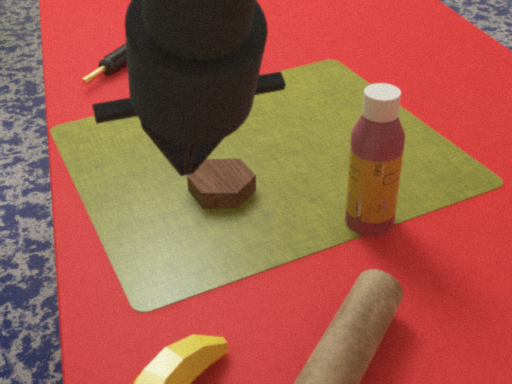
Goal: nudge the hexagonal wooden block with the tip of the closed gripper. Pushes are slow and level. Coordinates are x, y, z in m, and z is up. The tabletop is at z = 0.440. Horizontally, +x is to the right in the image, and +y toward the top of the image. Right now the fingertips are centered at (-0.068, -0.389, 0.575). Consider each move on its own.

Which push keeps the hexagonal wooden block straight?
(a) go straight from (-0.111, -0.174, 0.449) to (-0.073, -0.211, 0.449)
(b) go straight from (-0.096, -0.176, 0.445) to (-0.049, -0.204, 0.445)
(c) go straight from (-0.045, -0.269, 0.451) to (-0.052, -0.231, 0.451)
(a)

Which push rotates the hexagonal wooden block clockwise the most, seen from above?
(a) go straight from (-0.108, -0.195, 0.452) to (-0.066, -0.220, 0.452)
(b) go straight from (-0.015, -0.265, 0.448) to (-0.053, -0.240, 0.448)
(b)

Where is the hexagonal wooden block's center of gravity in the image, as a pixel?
(221, 183)

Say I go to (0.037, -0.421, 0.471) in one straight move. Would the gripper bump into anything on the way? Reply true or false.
true

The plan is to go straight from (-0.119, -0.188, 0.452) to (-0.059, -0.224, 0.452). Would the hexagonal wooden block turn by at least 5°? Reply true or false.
false

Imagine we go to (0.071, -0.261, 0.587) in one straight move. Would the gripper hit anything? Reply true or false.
false
